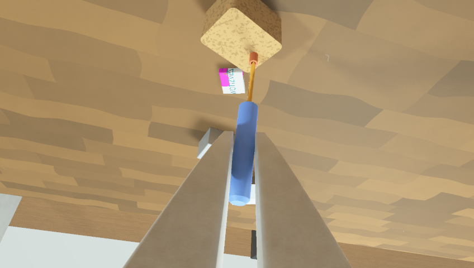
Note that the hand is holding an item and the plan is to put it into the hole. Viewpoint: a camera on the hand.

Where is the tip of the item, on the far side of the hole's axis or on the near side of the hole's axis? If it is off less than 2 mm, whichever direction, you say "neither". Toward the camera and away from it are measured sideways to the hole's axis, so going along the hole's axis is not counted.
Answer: near side

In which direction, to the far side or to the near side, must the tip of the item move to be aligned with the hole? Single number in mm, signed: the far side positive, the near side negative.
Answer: 3

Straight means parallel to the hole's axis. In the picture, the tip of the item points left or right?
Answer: right

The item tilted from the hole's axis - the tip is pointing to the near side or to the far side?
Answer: near side

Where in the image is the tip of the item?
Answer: (253, 61)

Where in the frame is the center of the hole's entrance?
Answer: (253, 63)

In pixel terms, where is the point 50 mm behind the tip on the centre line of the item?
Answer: (246, 124)

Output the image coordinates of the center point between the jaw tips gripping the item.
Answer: (244, 142)

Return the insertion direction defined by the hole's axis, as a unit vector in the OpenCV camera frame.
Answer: [0.07, -0.84, 0.54]

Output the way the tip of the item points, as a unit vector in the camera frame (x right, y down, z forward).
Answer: [0.11, -0.85, 0.51]

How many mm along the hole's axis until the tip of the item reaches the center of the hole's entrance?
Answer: 1 mm

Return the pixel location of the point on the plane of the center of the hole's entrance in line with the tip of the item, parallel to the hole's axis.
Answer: (253, 59)
